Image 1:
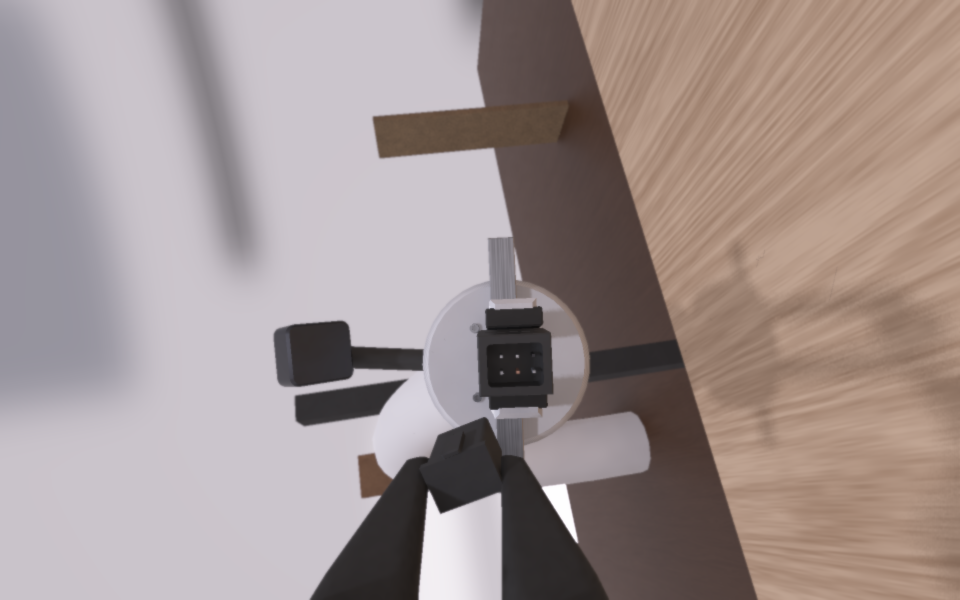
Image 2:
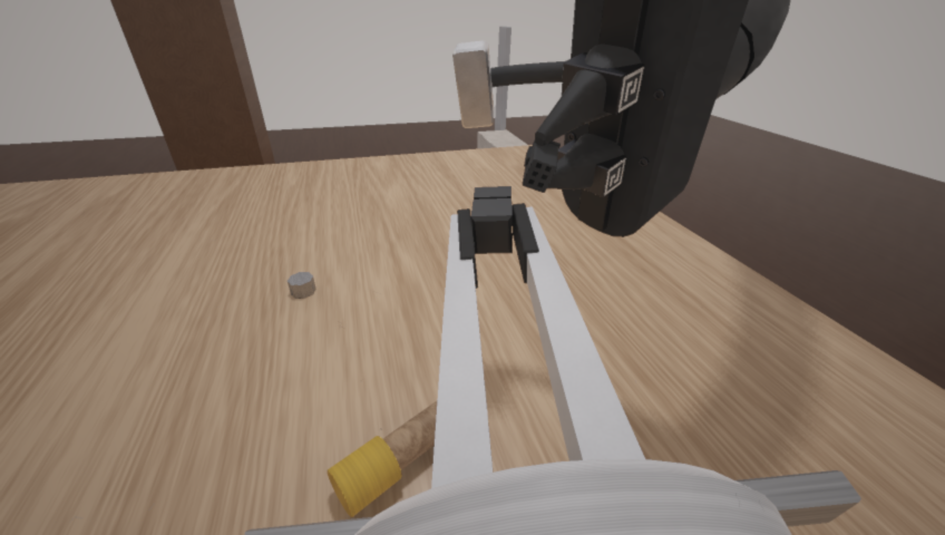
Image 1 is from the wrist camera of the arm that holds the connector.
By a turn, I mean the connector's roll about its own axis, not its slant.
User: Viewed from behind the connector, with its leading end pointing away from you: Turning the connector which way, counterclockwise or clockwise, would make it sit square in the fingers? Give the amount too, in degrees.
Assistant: clockwise, 20°

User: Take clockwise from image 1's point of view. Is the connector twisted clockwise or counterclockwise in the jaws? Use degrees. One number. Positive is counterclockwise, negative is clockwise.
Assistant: +20

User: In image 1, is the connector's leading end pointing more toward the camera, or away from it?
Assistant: away
